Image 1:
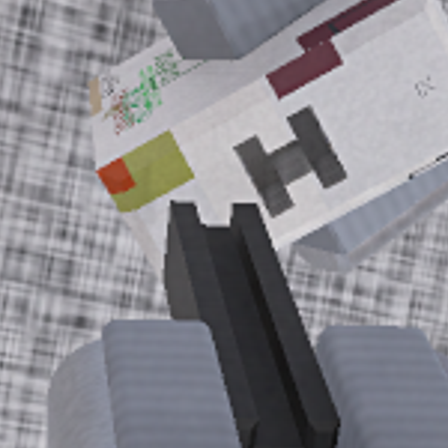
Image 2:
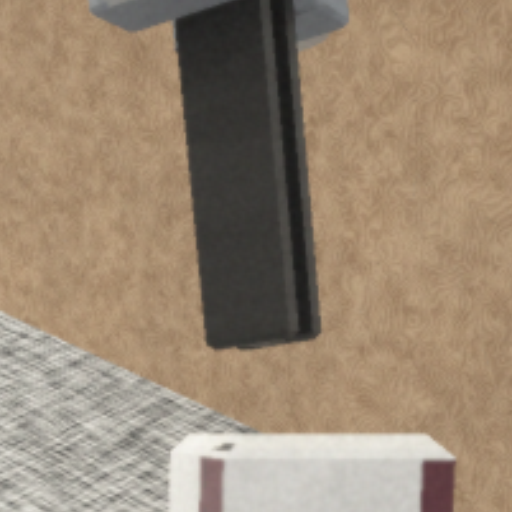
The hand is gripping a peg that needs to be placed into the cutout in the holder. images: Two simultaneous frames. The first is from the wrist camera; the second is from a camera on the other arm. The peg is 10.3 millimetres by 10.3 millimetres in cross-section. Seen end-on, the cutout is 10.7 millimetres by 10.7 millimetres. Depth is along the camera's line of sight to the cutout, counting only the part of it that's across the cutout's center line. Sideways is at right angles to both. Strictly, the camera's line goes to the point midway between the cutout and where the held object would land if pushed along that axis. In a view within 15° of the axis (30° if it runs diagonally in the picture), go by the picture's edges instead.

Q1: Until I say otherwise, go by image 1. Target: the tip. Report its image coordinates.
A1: [208, 239]

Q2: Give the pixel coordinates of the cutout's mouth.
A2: [290, 162]

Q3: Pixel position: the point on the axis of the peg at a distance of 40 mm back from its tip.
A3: [260, 414]

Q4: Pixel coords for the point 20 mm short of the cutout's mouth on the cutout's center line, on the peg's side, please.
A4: [316, 210]

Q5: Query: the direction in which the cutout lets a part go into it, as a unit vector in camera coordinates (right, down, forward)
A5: [0.02, -0.39, 0.92]

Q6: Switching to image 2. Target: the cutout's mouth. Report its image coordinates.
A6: [284, 434]

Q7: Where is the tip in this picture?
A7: [265, 344]

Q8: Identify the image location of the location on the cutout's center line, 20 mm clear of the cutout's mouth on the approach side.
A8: [290, 244]

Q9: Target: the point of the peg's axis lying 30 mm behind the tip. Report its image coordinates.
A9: [240, 79]

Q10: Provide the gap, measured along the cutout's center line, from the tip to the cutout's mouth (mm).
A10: 10.4 mm

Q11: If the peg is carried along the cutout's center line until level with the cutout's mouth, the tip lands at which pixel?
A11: [262, 434]

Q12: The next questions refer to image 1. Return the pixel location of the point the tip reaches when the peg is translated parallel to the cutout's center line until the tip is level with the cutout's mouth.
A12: [200, 213]

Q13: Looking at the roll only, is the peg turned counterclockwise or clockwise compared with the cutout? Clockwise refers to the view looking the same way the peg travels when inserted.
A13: Clockwise

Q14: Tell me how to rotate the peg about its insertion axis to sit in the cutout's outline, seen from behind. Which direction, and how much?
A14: Counterclockwise, 32.9 degrees

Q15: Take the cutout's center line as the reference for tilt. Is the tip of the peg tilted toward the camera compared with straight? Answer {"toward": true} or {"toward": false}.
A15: {"toward": true}

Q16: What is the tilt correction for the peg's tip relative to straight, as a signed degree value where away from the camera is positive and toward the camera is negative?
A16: +6.8°

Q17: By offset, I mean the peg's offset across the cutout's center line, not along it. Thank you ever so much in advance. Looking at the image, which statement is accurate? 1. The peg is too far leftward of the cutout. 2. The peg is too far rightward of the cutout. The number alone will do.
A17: 1

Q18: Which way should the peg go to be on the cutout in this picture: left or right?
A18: right

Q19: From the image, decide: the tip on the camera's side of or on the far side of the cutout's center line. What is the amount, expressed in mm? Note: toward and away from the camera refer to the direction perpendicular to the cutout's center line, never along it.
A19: Far side, 1.6 mm

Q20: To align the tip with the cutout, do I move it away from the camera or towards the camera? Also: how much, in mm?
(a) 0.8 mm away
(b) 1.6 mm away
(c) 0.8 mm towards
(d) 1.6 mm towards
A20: d

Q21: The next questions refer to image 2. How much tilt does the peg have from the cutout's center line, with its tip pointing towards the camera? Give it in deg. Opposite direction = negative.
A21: 0.2
